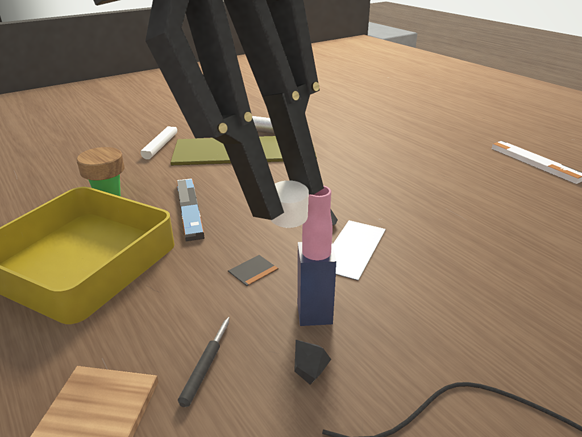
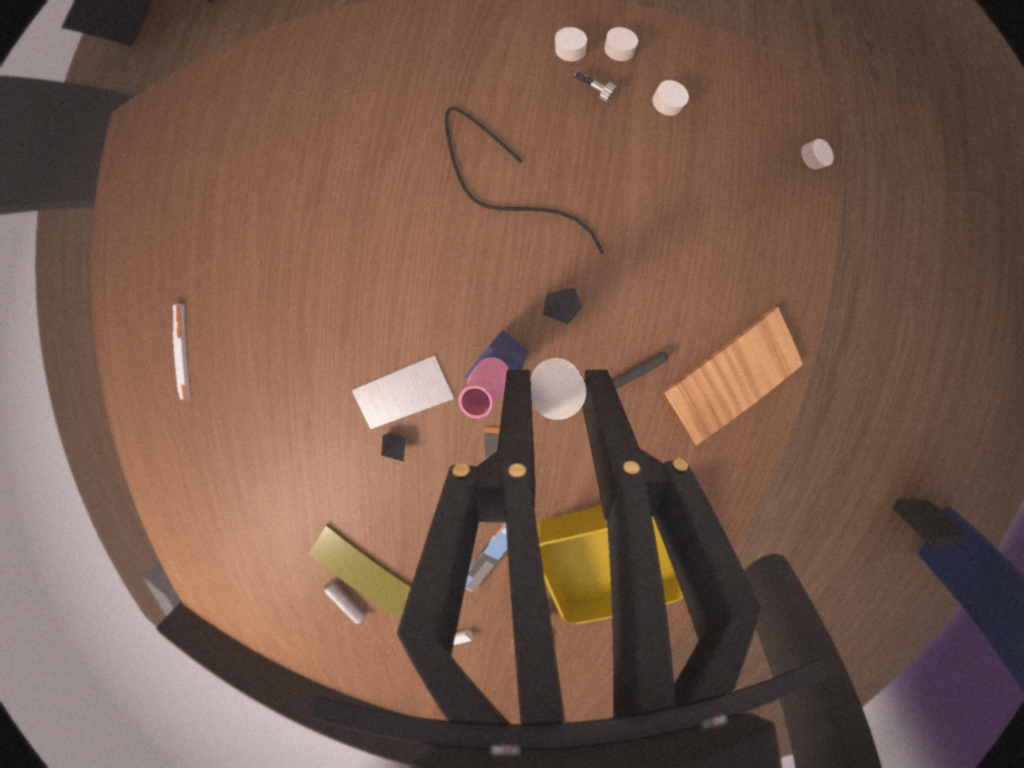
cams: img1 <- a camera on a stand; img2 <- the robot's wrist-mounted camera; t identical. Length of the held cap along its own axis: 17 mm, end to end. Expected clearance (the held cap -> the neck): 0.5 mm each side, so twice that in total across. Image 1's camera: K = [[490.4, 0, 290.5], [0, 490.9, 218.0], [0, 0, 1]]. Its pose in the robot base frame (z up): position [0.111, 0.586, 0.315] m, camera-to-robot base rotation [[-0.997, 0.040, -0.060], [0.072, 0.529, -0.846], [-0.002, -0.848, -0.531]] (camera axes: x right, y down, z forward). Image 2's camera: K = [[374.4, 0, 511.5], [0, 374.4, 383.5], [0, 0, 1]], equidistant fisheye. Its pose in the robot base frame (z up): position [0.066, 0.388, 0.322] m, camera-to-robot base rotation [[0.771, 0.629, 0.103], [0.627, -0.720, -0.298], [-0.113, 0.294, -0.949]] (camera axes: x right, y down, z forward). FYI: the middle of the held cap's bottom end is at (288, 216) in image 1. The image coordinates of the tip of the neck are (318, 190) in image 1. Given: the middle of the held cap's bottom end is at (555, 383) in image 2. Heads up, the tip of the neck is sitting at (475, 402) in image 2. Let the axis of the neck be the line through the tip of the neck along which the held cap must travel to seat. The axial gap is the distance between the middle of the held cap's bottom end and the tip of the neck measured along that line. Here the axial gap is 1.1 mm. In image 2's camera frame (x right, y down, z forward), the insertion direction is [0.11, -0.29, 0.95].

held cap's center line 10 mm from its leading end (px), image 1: (288, 201)
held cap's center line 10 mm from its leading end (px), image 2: (557, 388)
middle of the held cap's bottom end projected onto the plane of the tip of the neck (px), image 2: (555, 382)
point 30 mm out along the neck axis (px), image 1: (319, 145)
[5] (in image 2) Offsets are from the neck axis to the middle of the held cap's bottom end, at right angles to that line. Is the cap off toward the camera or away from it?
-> toward
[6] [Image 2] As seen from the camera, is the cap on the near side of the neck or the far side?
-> near
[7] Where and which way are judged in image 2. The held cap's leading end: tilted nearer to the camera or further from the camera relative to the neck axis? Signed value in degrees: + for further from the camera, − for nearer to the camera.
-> 5.2
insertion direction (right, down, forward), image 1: [0.00, 0.85, 0.53]
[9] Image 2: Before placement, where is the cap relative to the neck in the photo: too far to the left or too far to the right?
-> It's too far to the right.
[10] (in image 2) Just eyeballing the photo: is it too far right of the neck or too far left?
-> It's too far right.
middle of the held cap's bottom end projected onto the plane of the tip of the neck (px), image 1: (288, 218)
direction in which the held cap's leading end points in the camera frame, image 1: [-0.01, 0.79, 0.61]
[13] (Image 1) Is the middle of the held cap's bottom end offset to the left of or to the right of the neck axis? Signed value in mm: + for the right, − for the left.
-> -17.4
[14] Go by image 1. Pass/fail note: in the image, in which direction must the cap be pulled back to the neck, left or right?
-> Right
